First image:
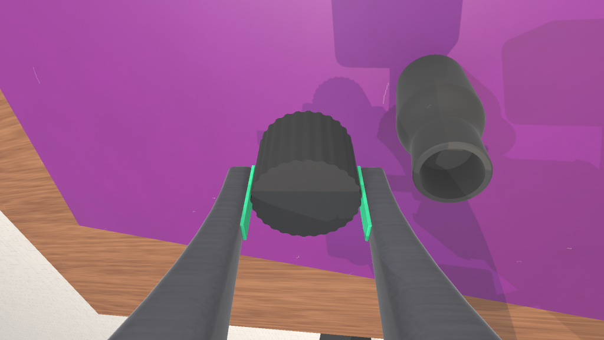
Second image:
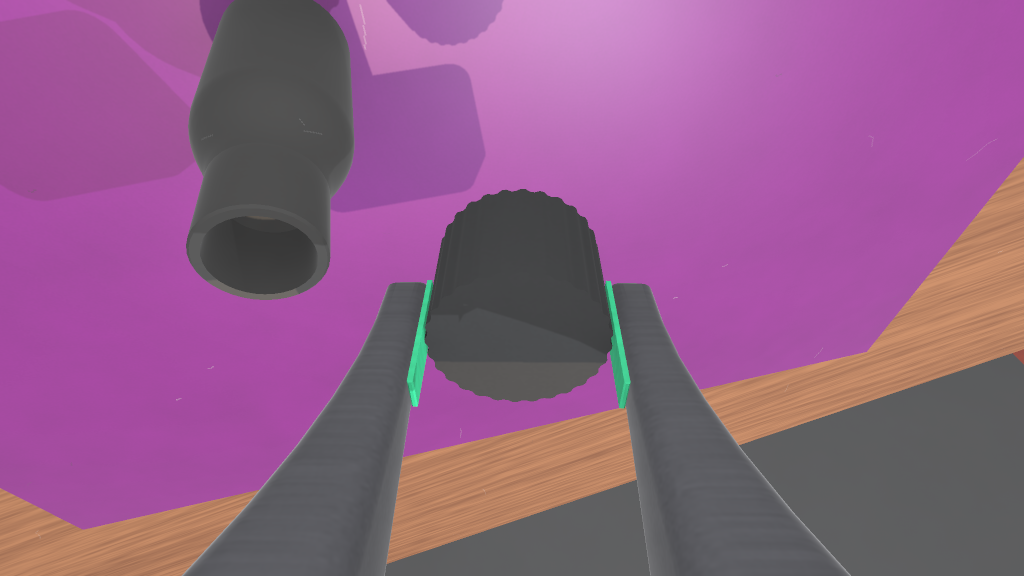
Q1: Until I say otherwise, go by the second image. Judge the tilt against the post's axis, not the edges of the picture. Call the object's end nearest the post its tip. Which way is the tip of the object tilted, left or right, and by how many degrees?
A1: Right, 14 degrees
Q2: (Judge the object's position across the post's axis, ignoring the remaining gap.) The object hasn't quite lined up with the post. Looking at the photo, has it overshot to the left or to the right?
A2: It has overshot to the right.
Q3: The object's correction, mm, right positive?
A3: -44.1 mm
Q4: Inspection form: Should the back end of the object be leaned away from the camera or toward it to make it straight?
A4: The back end should be leaned 6° away from the camera.
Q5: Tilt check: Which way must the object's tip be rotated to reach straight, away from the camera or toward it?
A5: The tip must be rotated 6° toward the camera.
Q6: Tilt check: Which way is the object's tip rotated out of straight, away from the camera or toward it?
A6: The tip is rotated 6° away from the camera.
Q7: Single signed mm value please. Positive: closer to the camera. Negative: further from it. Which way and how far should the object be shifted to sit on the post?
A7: 1.0
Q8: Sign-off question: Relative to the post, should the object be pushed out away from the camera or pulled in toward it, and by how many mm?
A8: In toward the camera, 1.0 mm
